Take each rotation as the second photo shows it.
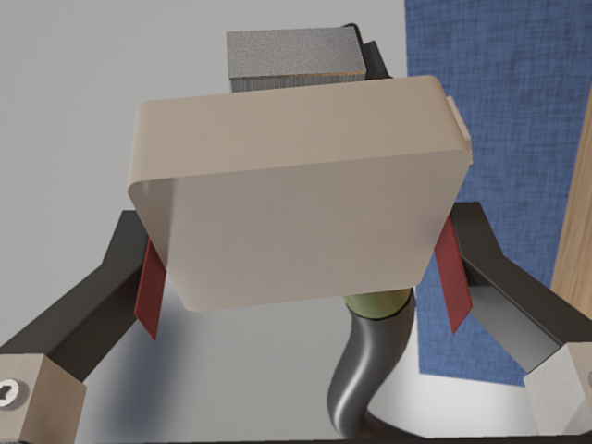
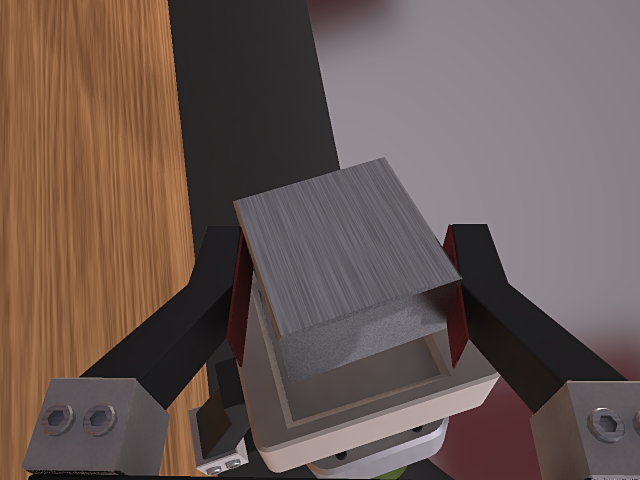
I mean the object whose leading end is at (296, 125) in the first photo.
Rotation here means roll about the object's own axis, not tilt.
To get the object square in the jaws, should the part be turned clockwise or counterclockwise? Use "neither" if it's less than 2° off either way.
clockwise

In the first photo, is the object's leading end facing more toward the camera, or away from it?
toward

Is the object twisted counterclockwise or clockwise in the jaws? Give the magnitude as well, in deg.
counterclockwise, 21°
